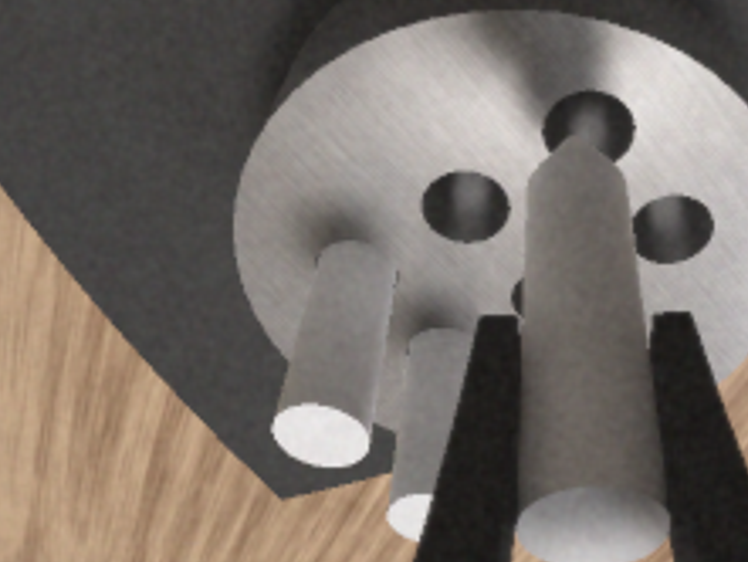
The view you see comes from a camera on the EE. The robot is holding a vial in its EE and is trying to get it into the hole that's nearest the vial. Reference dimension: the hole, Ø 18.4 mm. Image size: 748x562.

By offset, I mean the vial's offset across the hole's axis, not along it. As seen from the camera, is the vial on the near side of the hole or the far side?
near
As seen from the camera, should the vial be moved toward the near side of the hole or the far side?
far
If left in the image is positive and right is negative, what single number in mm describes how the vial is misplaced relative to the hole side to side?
+3 mm
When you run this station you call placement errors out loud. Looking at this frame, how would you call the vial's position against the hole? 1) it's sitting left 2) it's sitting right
1
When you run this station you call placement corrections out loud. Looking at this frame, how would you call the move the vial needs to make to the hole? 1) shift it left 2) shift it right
2
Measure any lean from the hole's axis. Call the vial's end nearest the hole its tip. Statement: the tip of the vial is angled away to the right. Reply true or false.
true
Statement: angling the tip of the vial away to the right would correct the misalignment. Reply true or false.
false
